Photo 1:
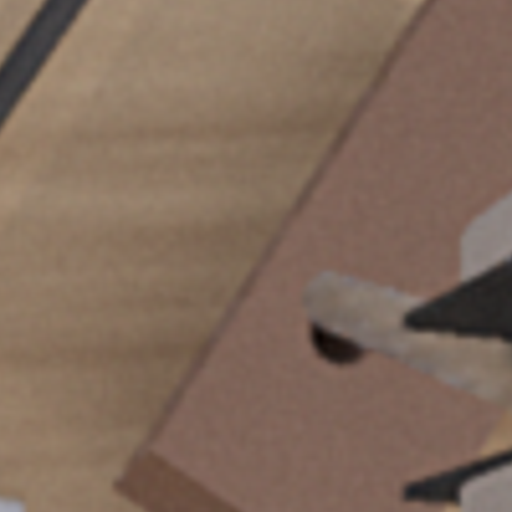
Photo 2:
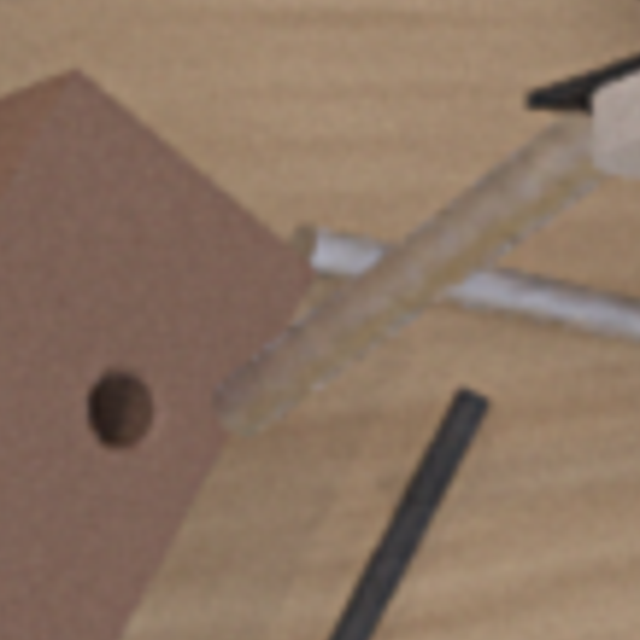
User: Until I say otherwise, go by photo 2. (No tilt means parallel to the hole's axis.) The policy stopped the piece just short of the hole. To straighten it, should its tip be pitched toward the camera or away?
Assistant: Its tip should be pitched away from the camera.

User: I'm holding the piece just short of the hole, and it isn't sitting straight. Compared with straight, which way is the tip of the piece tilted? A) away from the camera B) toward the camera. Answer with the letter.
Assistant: B

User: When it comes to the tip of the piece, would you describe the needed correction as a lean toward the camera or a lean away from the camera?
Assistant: Away

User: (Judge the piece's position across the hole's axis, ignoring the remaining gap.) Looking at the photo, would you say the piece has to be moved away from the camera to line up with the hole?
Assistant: No

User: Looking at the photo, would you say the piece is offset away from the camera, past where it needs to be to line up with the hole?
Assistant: Yes

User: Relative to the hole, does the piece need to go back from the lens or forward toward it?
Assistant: Forward toward the lens, 4 mm.

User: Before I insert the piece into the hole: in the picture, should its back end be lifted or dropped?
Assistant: Dropped
